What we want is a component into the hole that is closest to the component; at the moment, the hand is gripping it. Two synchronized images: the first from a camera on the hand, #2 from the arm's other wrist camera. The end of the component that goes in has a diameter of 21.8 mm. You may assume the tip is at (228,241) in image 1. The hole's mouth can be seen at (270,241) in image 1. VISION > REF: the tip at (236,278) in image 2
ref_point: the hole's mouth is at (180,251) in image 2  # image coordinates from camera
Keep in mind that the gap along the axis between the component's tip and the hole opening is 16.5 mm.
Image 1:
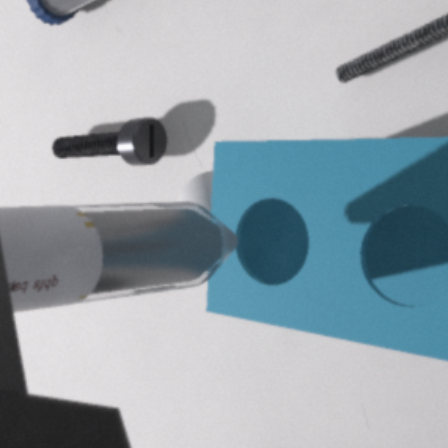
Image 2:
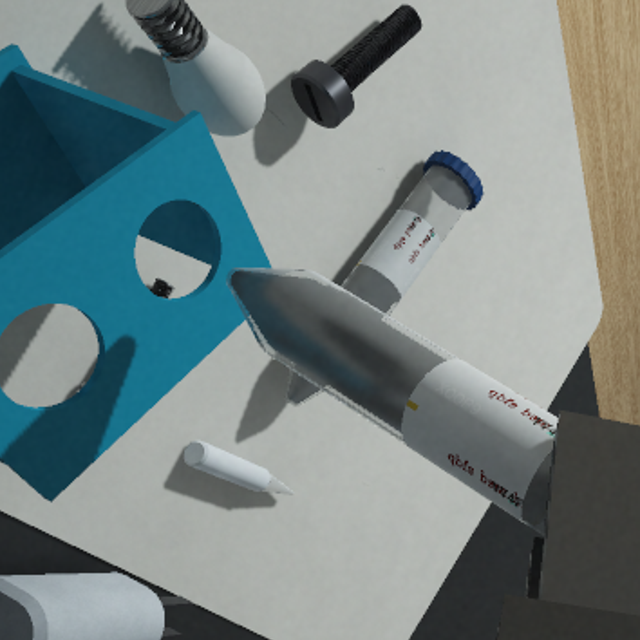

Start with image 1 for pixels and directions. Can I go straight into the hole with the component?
Not yet. Swing the component's rear end 8 degrees away from the camera, pivoting on its tip. Move the component 1.1 mm down in the image. Then guide it straight in.
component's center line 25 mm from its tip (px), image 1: (171,246)
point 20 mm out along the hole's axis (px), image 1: (219,246)
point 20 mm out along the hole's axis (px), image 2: (246,279)
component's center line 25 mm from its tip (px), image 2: (312,325)
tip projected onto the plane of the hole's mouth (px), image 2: (182,255)
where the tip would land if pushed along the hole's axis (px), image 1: (270,237)
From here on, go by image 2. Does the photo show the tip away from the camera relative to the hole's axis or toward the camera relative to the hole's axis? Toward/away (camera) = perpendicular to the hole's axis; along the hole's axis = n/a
away
